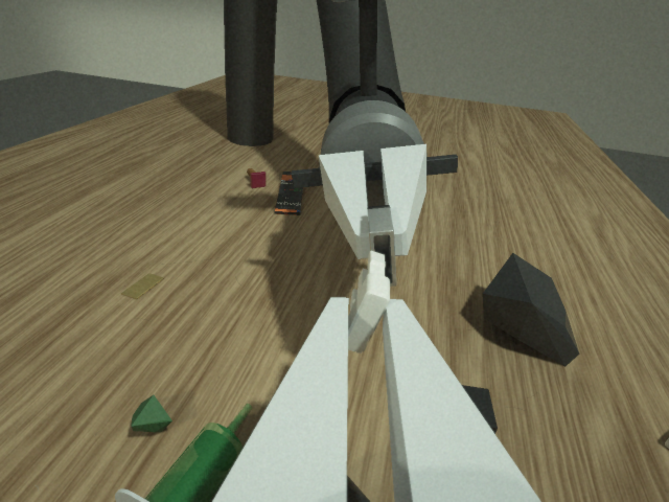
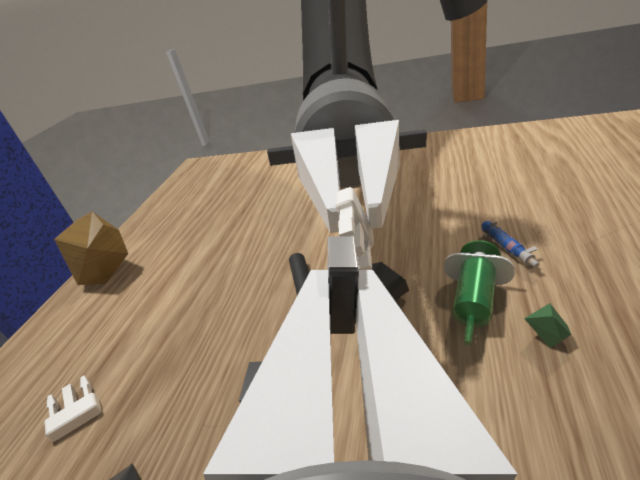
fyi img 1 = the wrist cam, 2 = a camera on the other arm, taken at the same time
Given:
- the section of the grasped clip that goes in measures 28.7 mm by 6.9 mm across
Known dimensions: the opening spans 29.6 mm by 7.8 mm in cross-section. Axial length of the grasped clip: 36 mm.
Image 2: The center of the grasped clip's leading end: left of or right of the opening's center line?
Right

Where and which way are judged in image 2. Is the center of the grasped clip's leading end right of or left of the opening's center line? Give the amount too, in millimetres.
Right, 8 mm

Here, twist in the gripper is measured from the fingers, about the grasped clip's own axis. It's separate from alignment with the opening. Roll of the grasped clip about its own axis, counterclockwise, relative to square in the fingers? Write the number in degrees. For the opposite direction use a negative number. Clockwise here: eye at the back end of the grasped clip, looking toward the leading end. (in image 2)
-17

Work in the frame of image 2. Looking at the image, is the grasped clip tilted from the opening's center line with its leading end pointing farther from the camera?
Yes

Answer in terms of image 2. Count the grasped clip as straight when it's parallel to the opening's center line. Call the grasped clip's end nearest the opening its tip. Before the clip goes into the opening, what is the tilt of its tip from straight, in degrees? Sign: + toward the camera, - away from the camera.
-3°

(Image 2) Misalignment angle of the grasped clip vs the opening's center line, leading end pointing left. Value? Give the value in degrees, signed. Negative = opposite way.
4

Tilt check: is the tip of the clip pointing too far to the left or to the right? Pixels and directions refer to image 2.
left

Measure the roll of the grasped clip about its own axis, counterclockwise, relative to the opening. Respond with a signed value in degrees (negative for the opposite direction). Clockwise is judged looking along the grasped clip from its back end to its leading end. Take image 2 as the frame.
-25

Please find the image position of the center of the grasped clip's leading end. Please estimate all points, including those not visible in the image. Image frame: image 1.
[367, 274]

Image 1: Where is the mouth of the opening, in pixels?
[383, 260]

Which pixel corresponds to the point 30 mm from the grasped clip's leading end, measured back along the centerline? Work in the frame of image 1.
[365, 315]

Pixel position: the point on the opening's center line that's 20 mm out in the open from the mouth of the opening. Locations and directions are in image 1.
[386, 286]

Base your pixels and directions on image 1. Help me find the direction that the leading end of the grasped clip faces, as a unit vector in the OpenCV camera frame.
[0.10, -0.51, 0.85]

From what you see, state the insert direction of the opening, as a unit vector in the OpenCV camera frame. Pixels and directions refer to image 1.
[0.03, -0.56, 0.83]

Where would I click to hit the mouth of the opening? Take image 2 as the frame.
[340, 266]

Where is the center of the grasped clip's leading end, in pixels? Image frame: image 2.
[355, 252]

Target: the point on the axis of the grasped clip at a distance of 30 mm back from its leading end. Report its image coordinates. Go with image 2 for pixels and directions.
[355, 218]

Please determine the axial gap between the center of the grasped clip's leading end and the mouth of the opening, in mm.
11 mm

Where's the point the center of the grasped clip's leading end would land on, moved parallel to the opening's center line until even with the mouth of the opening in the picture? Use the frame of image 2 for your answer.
[357, 266]

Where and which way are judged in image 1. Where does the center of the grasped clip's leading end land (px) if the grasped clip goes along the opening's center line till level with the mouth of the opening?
[366, 261]

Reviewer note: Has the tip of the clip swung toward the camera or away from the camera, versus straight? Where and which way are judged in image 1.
The tip has swung 3° away from the camera.

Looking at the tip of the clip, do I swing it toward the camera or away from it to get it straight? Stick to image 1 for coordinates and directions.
Toward
